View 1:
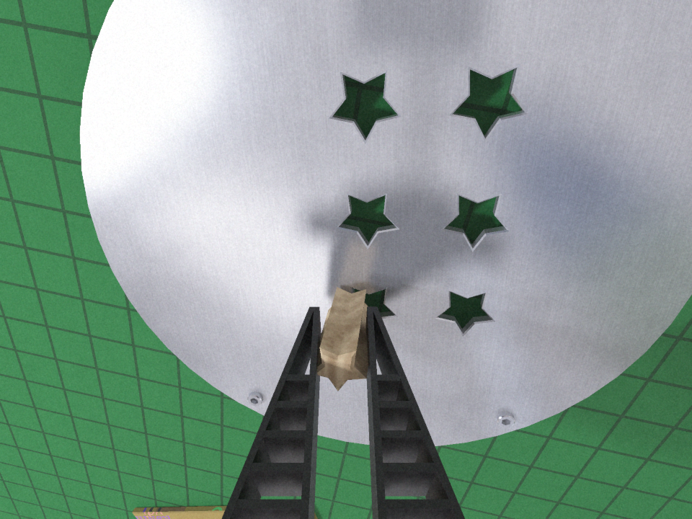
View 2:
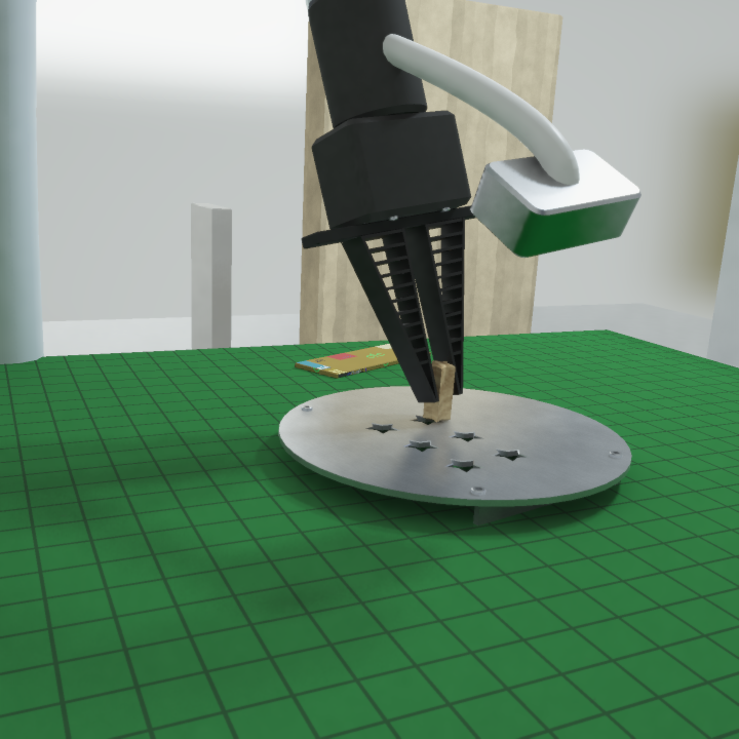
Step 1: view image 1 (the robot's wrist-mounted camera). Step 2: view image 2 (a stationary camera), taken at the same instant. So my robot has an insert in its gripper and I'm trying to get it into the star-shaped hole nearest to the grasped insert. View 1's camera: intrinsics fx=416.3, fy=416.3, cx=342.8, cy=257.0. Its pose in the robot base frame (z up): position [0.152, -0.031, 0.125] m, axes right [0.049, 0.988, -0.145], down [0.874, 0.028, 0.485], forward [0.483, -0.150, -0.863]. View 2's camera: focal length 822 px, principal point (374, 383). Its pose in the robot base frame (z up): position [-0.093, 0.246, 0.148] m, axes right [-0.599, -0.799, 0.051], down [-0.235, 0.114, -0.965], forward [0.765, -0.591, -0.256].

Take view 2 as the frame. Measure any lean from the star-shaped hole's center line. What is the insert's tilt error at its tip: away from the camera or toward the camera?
The tip is off by 2° away from the camera.
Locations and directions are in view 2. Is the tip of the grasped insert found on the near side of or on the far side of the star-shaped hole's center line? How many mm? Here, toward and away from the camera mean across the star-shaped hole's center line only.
Far side, 2.5 mm
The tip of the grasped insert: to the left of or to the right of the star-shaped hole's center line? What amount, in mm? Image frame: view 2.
Right, 5.3 mm
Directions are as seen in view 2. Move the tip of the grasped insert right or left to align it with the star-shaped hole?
Left
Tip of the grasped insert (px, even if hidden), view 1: (351, 303)
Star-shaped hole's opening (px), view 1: (369, 307)
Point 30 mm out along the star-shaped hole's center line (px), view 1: (358, 374)
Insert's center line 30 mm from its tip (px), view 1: (338, 366)
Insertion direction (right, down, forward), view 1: [0.14, -0.48, 0.86]
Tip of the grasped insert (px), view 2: (436, 418)
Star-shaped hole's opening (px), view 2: (426, 419)
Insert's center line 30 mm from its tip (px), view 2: (441, 366)
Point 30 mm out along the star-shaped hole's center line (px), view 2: (430, 367)
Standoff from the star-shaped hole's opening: 0.4 mm
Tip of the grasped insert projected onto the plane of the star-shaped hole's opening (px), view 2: (436, 419)
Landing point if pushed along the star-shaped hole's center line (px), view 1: (351, 302)
